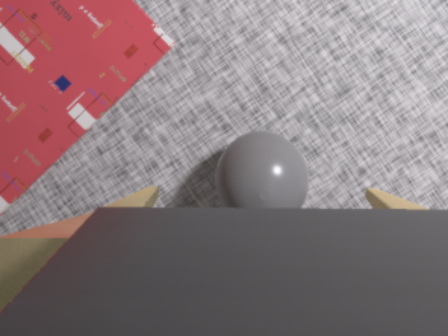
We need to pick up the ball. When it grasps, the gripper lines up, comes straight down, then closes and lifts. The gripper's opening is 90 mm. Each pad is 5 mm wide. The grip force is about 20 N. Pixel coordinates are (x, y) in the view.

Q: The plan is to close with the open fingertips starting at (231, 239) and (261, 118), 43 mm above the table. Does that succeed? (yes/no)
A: yes
